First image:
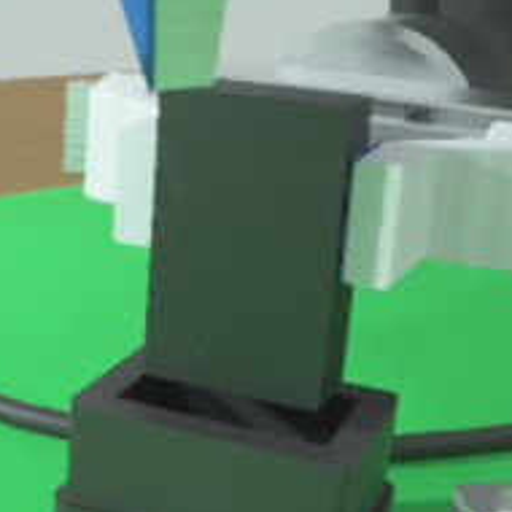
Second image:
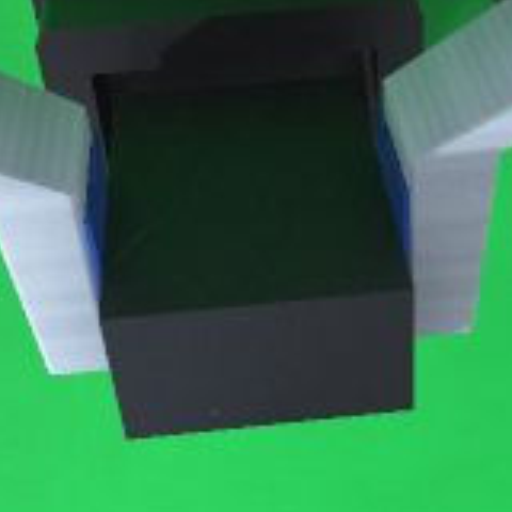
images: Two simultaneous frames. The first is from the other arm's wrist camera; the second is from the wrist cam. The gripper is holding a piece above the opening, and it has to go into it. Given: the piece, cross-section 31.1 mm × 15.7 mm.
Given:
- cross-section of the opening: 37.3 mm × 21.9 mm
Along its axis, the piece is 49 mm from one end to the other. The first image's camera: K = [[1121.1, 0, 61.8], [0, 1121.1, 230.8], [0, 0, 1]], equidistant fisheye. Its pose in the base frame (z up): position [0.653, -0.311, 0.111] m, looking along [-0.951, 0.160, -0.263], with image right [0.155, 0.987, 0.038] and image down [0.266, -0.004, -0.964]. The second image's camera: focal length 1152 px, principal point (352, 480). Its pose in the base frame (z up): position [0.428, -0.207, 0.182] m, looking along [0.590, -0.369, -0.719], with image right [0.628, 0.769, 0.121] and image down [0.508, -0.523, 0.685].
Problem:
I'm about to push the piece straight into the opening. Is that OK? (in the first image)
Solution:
Yes. It's lined up and straight, so guide it straight in.
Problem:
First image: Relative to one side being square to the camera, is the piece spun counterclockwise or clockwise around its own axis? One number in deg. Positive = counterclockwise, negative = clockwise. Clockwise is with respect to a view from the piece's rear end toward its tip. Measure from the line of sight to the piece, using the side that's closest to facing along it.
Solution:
-17
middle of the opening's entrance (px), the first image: (240, 398)
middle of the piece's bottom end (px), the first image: (243, 376)
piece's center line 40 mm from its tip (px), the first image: (263, 144)
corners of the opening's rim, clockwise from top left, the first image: (113, 397), (165, 356), (361, 398), (327, 446)
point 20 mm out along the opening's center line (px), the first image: (251, 286)
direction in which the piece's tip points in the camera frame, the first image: [-0.03, 0.96, 0.26]
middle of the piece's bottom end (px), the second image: (241, 141)
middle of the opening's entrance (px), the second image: (243, 140)
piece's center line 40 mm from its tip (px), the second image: (259, 317)
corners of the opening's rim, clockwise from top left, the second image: (90, 74), (377, 49), (380, 198), (120, 223)
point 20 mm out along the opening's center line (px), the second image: (251, 216)
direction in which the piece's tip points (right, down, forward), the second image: [-0.12, -0.69, 0.72]
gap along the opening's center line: 3.4 mm
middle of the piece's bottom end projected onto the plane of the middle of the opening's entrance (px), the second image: (240, 129)
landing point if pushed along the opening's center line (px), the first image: (242, 394)
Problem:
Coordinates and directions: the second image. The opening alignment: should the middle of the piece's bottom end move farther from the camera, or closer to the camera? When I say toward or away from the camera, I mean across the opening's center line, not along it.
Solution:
farther
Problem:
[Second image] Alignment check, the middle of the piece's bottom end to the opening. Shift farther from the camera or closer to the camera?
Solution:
farther
